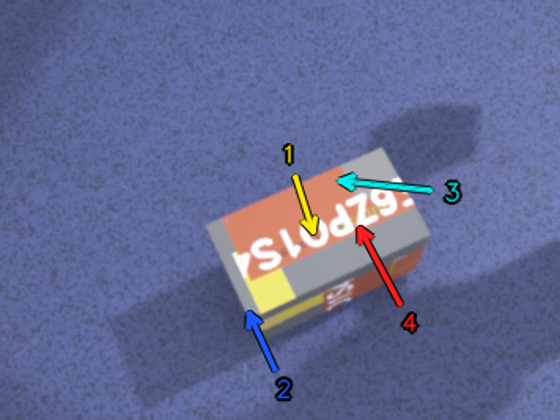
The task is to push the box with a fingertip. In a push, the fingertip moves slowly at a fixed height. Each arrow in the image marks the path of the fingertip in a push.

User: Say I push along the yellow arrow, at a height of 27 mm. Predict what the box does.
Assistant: It slides along with almost no turn.

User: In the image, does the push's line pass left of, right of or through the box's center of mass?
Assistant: Through it

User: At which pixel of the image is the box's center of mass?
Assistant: (318, 249)

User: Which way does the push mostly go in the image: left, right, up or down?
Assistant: down

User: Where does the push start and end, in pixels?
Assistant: From (295, 176) to (313, 231)
